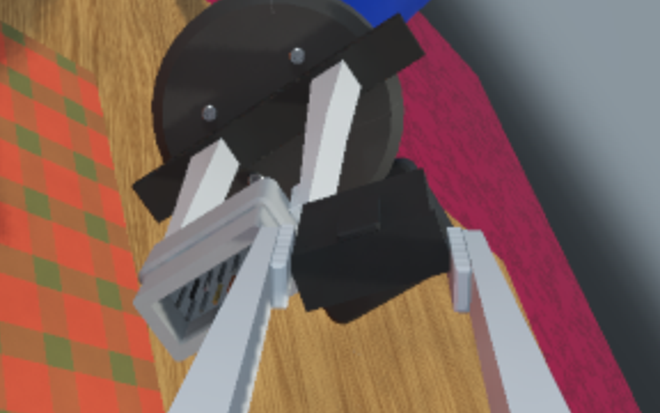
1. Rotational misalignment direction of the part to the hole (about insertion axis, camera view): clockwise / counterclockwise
clockwise
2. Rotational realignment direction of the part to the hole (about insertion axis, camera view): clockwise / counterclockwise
counterclockwise
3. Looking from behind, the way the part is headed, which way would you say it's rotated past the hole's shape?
Clockwise.
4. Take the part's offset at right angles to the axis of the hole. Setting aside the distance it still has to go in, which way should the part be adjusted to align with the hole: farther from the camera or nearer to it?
Farther
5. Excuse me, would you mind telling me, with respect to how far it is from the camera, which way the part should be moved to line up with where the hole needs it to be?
Farther from the camera
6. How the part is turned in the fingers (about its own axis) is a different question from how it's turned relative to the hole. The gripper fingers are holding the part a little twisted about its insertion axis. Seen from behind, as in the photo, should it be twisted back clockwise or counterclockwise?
Clockwise
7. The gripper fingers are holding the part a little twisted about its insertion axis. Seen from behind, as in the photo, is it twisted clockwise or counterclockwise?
Counterclockwise
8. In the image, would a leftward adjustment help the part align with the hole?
Yes
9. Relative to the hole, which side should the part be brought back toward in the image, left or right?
Left
